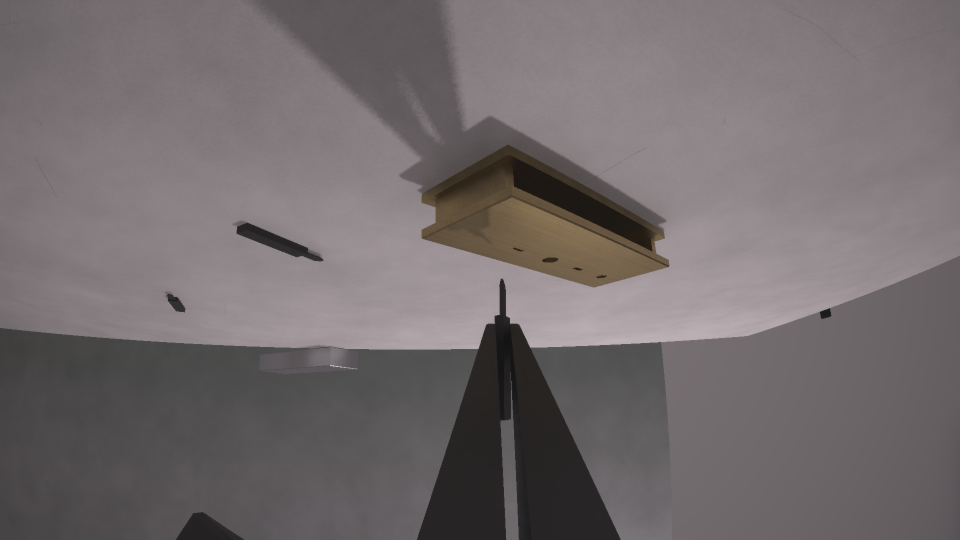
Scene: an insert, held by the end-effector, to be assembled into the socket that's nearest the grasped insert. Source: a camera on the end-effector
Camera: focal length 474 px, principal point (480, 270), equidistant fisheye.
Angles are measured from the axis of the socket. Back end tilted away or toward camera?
away
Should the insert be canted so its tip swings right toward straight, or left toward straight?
Left
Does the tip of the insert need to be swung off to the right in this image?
No.
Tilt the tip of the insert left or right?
Left
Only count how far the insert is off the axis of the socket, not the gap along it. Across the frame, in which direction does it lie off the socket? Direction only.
left
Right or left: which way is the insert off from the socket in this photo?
It's off to the left.
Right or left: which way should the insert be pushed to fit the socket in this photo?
It should be pushed to the right.
